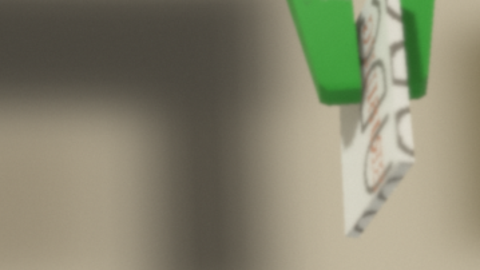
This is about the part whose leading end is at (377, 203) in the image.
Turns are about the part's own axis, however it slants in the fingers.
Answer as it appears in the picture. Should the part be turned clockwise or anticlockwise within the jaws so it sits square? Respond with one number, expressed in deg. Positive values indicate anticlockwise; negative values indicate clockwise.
17
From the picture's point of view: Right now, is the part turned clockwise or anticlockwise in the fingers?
clockwise
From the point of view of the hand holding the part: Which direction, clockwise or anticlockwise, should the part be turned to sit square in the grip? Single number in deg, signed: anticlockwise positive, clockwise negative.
-17
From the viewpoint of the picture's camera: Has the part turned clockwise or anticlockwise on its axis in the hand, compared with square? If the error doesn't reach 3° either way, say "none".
clockwise
